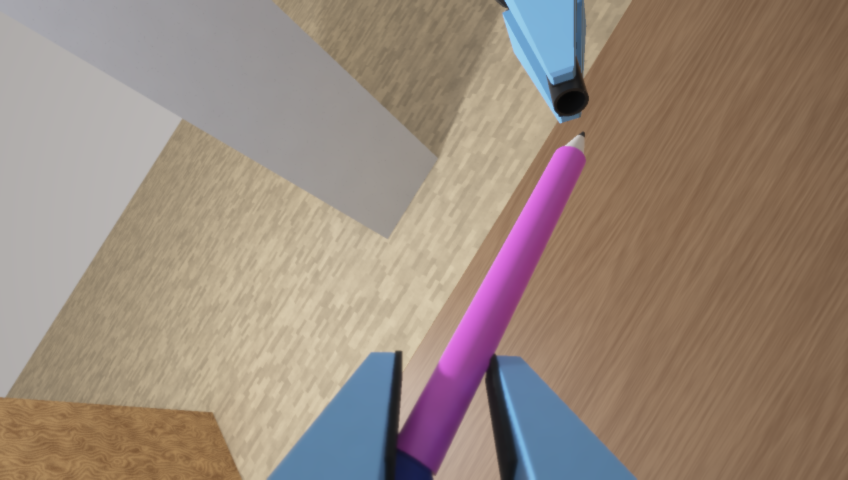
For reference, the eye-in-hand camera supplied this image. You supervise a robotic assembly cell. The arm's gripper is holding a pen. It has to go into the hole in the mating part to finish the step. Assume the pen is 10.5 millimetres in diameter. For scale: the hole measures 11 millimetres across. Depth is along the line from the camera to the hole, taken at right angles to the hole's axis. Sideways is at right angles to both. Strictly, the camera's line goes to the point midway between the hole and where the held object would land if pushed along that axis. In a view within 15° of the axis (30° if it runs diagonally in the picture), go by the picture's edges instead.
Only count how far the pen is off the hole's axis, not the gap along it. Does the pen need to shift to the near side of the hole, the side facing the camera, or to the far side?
far
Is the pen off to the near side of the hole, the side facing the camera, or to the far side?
near
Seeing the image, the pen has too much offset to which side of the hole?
The right
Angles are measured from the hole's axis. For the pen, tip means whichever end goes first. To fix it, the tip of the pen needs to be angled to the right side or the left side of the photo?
It needs to be angled to the left side.
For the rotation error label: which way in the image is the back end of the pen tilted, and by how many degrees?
Left, 23.3°
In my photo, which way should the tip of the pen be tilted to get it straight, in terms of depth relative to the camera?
Toward the camera
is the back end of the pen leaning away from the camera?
no
